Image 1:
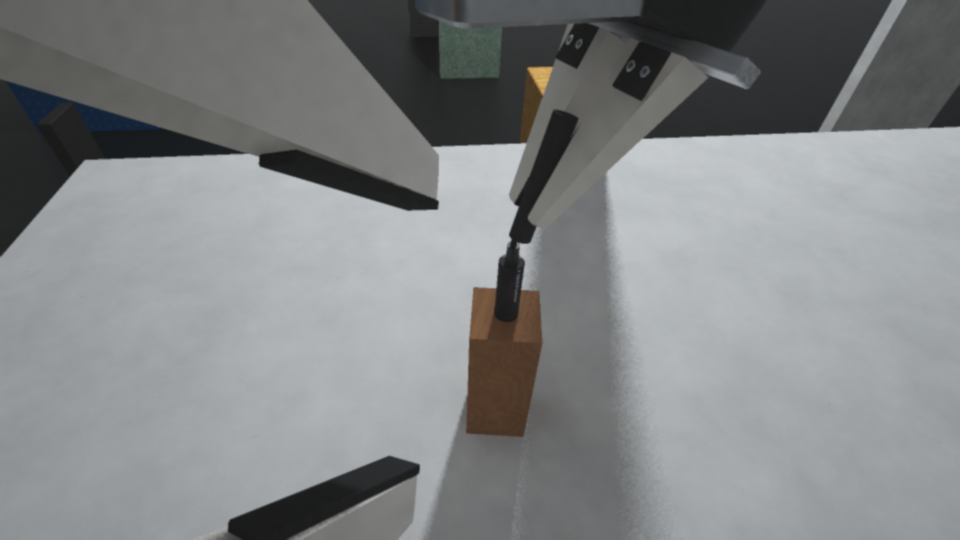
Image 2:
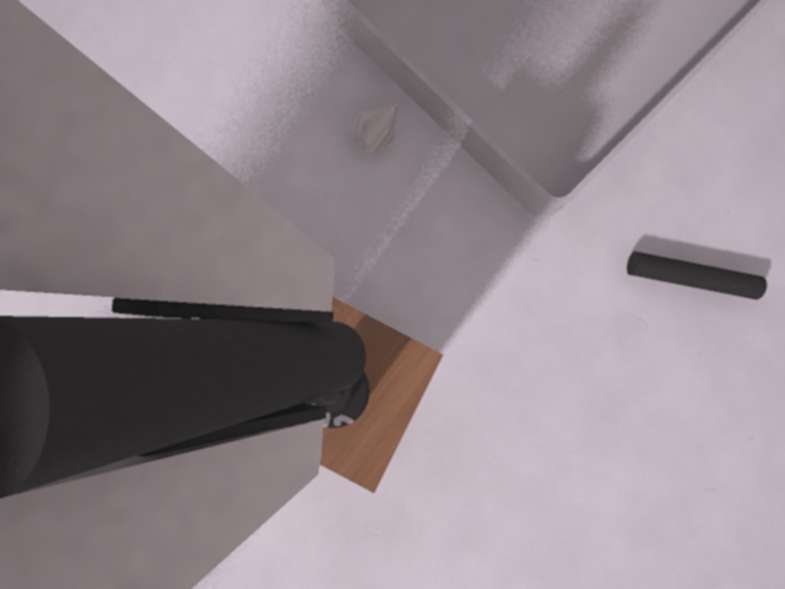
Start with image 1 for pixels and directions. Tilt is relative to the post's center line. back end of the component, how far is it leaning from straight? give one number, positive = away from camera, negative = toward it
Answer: +14°

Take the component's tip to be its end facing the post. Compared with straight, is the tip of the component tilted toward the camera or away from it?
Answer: The tip is tilted 14° toward the camera.

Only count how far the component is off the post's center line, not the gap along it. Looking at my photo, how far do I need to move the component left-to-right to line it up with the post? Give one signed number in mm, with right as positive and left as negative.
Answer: -2.5 mm

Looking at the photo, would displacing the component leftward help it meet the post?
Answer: Yes

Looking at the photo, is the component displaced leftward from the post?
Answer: No

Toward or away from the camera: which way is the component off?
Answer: Toward the camera

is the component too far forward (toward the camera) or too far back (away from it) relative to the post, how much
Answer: too far forward, 5.6 mm

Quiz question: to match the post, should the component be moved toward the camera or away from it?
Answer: Away from it

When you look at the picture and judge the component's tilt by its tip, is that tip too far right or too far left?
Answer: The tip is too far left.

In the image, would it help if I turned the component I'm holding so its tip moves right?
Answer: Yes

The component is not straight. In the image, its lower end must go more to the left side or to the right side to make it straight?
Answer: right
